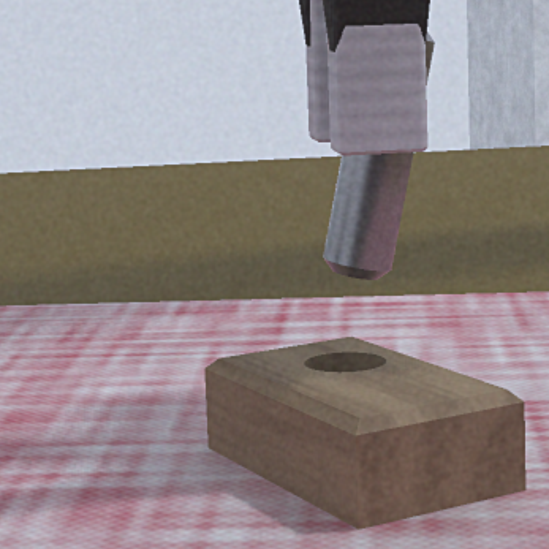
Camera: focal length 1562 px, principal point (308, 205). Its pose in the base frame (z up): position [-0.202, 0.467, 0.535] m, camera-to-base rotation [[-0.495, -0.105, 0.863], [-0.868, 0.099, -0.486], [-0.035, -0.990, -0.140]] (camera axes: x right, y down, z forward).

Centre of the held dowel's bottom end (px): (355, 274)
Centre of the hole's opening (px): (345, 361)
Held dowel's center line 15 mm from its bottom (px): (373, 176)
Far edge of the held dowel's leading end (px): (354, 271)
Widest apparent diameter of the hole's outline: 82 px
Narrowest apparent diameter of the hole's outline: 20 px
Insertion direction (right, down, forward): [0.03, 0.99, 0.14]
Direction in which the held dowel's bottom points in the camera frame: [-0.18, 0.98, 0.11]
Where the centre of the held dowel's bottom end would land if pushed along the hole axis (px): (357, 361)
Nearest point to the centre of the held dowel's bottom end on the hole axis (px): (342, 275)
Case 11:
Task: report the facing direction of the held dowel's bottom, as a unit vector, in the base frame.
[0.08, 0.20, -0.98]
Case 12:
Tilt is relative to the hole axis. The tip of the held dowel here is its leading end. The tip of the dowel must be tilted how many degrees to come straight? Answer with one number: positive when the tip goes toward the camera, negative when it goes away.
-2°
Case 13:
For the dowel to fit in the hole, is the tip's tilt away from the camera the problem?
No
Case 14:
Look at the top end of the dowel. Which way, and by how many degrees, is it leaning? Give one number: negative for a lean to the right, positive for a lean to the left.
-12°
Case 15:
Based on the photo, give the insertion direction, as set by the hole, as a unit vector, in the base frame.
[0.00, 0.00, -1.00]
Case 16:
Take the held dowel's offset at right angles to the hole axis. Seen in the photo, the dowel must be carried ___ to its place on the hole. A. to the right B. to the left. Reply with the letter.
B
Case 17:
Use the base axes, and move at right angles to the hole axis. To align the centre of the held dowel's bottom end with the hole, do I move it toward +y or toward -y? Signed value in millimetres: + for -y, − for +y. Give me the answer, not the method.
-1.8
